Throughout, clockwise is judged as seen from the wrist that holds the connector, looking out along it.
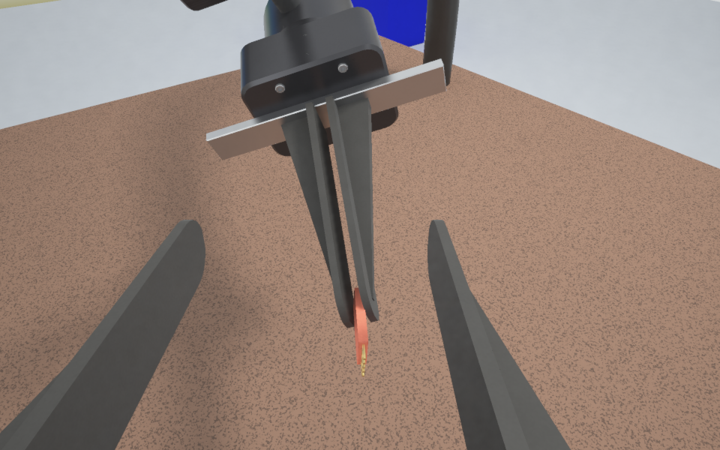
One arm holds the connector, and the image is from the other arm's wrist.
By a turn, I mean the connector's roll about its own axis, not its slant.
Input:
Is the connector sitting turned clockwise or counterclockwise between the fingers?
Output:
Counterclockwise
